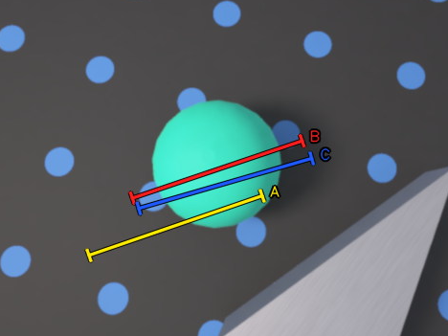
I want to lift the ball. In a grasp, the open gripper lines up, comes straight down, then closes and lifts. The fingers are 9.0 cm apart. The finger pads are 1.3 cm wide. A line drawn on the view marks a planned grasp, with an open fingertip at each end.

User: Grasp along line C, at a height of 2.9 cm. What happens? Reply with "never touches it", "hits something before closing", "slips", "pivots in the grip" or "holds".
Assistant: holds
